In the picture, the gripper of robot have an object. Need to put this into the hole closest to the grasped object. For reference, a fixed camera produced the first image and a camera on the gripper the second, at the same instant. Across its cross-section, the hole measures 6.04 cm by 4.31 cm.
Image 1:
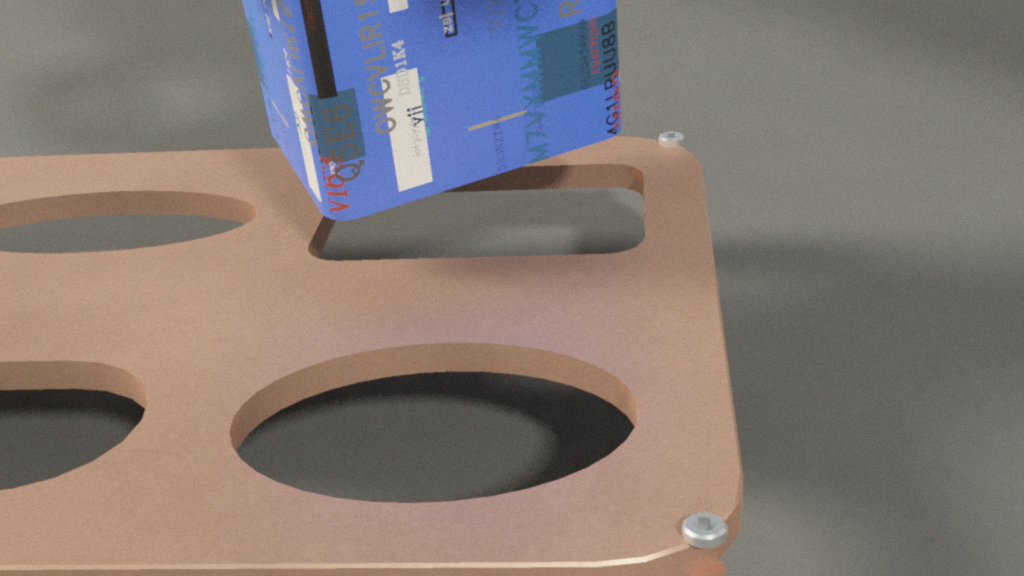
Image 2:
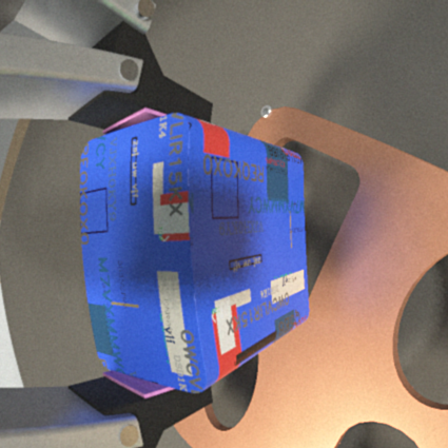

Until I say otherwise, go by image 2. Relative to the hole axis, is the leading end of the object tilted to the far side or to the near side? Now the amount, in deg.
11 degrees to the far side

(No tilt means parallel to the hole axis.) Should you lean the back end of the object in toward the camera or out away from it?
away

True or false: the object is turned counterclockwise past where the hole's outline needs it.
True

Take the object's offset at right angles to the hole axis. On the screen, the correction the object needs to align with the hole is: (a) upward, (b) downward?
(a) upward

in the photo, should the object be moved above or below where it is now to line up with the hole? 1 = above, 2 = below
1

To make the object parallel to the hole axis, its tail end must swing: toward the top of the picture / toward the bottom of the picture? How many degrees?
5 degrees up

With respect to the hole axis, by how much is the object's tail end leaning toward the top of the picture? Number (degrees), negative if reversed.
-5

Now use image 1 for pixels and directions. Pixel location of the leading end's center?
[443, 127]

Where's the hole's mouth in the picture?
[482, 209]

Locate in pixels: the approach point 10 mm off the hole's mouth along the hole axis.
[478, 159]

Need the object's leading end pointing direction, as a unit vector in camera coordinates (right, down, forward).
[0.08, 0.79, 0.61]

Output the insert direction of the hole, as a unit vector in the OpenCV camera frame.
[0.06, 0.90, 0.44]

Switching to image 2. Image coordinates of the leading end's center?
[253, 239]

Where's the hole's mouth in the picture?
[285, 225]

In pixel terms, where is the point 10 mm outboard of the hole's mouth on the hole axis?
[268, 223]

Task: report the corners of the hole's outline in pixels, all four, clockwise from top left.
[278, 132], [366, 172], [297, 324], [224, 268]

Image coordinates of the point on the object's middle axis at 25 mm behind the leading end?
[207, 246]

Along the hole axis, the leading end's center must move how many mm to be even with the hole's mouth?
16.9 mm

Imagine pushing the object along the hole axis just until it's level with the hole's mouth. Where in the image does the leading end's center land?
[282, 241]

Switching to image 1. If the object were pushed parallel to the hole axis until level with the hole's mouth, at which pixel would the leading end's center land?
[451, 213]

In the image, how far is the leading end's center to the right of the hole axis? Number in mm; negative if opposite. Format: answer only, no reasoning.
-5.9

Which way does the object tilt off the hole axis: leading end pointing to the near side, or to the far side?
far side

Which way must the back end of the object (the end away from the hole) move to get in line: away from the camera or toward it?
Away from the camera
